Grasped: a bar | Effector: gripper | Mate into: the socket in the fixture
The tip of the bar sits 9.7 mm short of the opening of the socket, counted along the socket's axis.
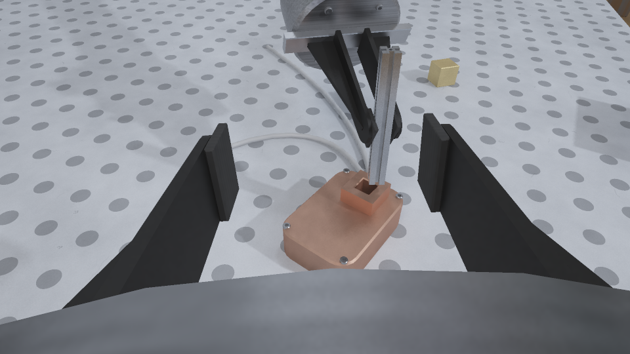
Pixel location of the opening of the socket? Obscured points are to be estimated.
[366, 186]
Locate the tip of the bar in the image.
[375, 179]
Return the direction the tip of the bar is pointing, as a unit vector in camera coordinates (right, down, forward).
[0.00, 0.77, 0.63]
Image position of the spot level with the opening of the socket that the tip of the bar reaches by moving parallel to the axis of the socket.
[374, 190]
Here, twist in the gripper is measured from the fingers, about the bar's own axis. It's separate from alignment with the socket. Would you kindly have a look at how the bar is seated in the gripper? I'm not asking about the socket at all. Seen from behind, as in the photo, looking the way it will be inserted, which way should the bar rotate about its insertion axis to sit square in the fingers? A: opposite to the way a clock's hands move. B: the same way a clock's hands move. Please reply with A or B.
A
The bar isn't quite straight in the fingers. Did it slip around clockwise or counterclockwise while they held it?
It slipped around clockwise, 15 degrees.
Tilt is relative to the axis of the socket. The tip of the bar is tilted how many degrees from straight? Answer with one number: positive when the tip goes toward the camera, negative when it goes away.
+2°
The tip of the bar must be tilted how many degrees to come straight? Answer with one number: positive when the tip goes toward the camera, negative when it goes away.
-2°
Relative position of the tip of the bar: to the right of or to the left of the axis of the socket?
Right
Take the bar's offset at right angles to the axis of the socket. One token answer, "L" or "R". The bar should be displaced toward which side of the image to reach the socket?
L
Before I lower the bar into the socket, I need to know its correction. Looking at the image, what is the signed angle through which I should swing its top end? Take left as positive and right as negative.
-2°
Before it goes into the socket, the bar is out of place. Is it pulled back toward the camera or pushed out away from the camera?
Pulled back
